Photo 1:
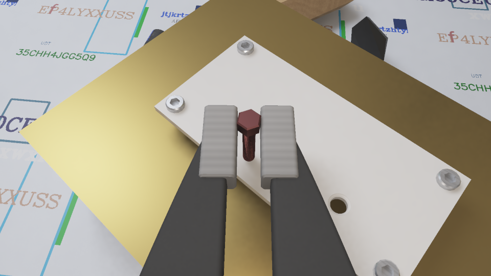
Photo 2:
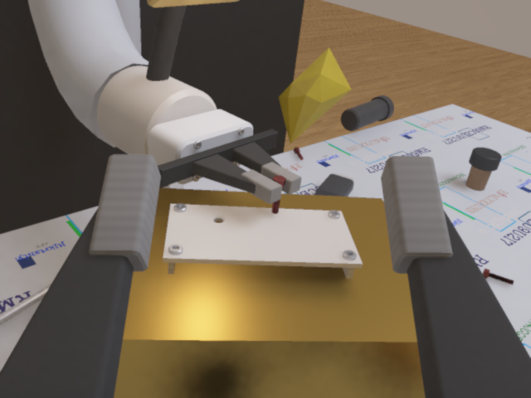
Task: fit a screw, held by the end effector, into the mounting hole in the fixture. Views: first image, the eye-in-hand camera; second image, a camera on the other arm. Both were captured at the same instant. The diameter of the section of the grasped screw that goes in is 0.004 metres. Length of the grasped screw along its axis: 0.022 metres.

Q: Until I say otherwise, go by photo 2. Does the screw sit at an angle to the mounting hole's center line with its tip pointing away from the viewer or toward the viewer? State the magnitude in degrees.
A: 0°
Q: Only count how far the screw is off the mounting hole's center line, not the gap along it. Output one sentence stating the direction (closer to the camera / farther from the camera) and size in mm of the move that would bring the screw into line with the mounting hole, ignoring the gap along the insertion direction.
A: Move it 10.4 mm closer to the camera.
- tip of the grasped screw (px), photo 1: (248, 156)
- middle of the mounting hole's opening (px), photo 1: (339, 204)
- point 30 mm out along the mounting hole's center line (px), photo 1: (367, 158)
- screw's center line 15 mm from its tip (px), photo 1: (249, 131)
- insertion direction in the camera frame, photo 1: [0.01, 0.52, 0.85]
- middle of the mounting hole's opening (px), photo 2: (218, 219)
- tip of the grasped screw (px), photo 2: (274, 212)
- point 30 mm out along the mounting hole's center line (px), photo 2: (222, 169)
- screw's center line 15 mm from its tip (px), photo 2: (278, 188)
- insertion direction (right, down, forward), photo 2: [-0.11, 0.86, 0.51]
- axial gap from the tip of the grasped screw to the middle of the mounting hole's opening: 1.7 mm
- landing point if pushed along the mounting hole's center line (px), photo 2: (274, 214)
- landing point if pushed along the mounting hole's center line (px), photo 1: (248, 158)
